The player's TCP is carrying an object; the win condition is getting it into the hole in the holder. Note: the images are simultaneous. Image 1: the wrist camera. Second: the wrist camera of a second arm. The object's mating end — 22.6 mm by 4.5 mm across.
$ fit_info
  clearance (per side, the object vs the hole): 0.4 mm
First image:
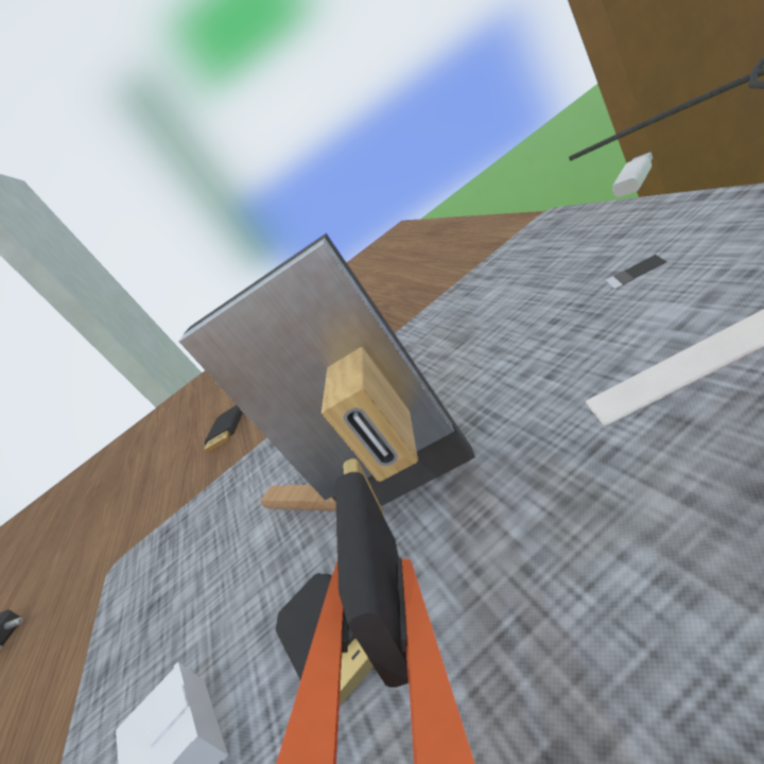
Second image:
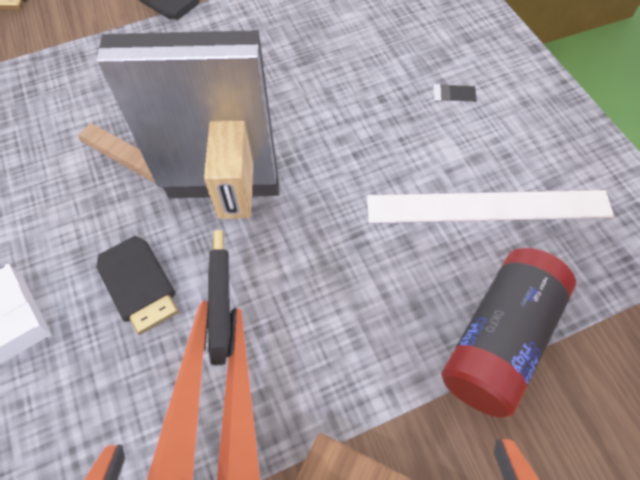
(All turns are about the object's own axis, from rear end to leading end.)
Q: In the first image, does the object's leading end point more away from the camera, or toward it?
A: away
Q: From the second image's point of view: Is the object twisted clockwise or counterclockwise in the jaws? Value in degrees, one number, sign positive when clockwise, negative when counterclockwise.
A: -21
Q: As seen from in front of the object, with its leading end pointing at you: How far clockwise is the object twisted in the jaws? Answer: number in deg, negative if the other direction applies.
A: +21
